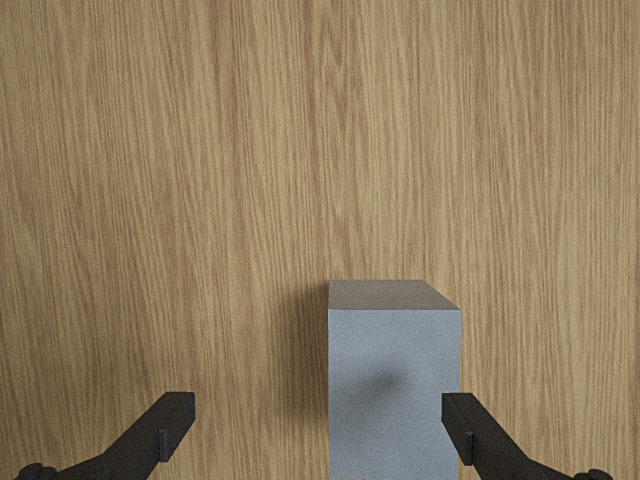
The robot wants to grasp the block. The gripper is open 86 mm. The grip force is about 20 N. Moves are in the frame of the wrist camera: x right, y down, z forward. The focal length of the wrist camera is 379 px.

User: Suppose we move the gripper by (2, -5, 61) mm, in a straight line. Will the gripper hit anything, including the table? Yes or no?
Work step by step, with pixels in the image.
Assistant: Path of the gripper's tip: (316, 406) to (322, 344)
Height above the table: 106 mm to 45 mm
After 36 mm, a finger hits the block at (422, 354).
Answer: Yes

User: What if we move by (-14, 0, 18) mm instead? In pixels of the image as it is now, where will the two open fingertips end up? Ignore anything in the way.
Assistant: (174, 385) and (389, 386)

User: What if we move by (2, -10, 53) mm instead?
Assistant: (234, 337) and (409, 337)
